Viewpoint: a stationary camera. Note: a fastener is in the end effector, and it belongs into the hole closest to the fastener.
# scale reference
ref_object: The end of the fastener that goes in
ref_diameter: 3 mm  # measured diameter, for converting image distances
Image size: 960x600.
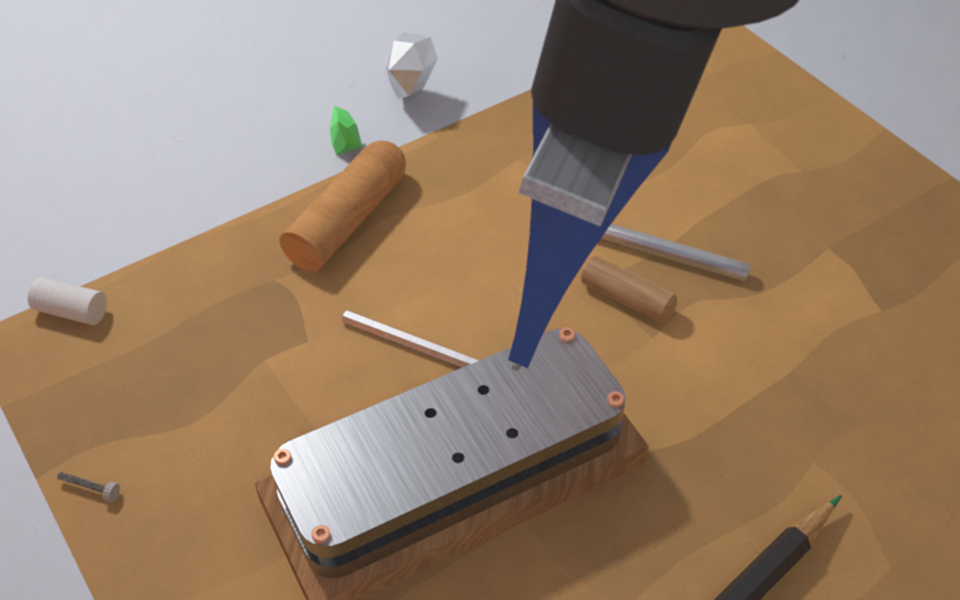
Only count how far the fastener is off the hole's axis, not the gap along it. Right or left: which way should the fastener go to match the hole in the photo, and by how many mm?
Left, 0.7 mm
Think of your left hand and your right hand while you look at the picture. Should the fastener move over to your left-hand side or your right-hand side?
It should move over to the left-hand side.
